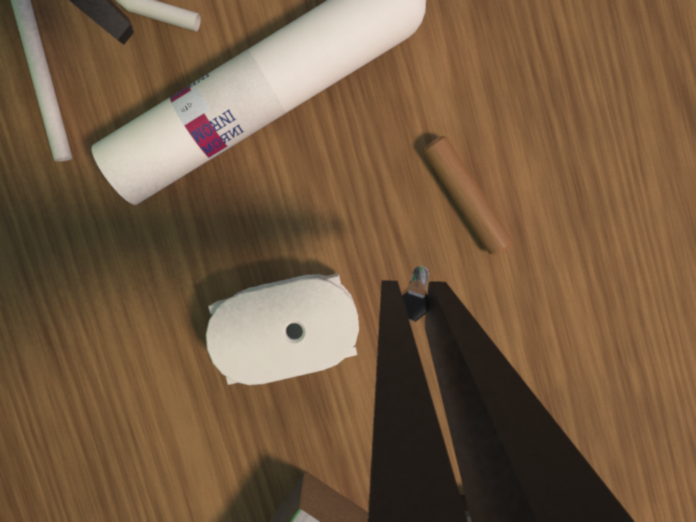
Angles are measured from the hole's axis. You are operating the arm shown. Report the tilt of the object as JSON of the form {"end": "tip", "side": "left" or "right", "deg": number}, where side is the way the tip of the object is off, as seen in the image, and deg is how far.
{"end": "tip", "side": "right", "deg": 13}
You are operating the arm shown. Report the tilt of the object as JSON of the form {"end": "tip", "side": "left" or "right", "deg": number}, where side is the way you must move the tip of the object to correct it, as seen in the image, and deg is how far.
{"end": "tip", "side": "left", "deg": 13}
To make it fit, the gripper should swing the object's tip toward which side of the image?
Left
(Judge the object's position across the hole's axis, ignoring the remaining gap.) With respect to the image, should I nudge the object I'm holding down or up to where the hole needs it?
down
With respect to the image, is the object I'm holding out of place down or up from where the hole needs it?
up
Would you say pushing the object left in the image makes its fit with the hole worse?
No
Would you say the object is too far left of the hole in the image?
No
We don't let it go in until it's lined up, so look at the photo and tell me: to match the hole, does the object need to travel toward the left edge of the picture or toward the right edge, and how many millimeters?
Toward the left edge, 41.6 mm
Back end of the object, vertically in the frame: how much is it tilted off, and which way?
13°, down
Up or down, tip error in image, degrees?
Up 13°
